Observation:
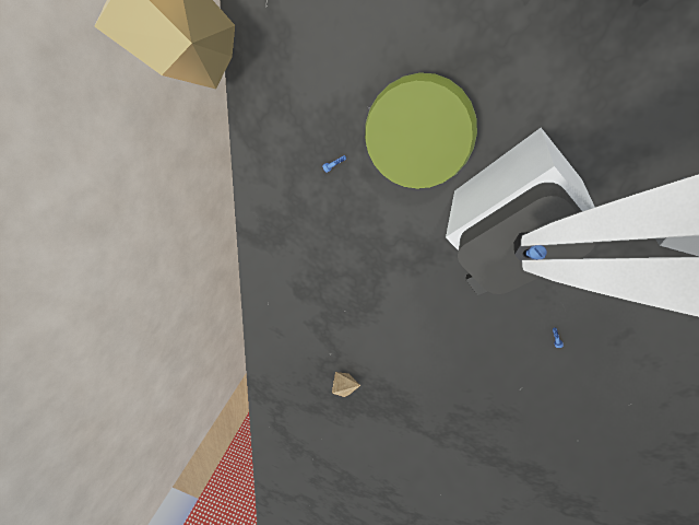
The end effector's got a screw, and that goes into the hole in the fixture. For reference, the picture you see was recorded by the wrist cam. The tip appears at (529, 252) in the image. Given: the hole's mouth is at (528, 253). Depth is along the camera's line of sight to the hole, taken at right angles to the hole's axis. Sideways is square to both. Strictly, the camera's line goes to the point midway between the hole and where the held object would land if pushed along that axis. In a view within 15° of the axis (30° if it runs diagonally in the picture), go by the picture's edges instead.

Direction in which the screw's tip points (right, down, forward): [0.29, -0.02, 0.96]
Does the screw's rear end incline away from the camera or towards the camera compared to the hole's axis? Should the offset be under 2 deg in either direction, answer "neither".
Towards
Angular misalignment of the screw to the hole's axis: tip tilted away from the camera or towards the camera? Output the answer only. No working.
Away
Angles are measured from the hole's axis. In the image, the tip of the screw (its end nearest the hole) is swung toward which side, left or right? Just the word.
left
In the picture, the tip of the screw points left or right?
left
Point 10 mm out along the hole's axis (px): (530, 267)
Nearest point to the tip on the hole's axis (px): (529, 259)
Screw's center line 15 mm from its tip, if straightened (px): (532, 274)
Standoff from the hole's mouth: 4.1 mm
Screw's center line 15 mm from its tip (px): (537, 252)
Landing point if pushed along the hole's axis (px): (529, 247)
